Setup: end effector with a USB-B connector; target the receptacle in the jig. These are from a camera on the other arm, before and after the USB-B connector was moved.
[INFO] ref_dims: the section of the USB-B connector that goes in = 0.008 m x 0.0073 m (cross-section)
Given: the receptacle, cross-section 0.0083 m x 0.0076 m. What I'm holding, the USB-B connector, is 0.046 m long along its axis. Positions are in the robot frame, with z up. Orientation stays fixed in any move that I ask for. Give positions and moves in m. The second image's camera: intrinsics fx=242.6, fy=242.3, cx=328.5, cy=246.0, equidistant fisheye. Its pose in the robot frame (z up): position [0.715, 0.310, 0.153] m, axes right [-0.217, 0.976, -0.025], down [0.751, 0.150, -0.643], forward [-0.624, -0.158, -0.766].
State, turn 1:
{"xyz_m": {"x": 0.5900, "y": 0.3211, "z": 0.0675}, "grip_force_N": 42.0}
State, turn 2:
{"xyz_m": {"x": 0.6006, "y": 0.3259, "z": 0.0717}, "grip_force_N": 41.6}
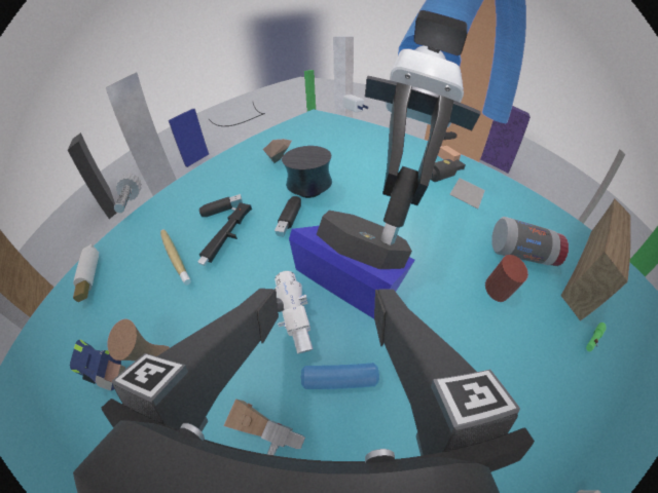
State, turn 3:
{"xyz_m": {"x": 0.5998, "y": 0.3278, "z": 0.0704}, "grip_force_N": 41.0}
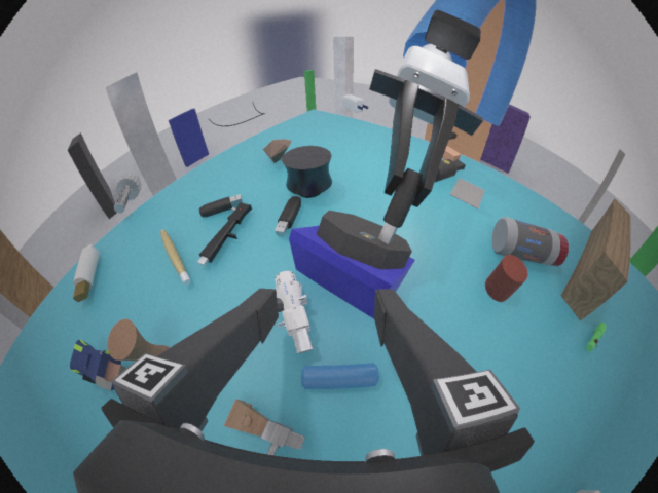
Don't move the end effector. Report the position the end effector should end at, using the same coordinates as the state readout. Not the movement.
{"x": 0.5998, "y": 0.3278, "z": 0.0704}

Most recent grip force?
41.0 N

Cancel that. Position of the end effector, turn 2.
{"x": 0.6006, "y": 0.3259, "z": 0.0717}
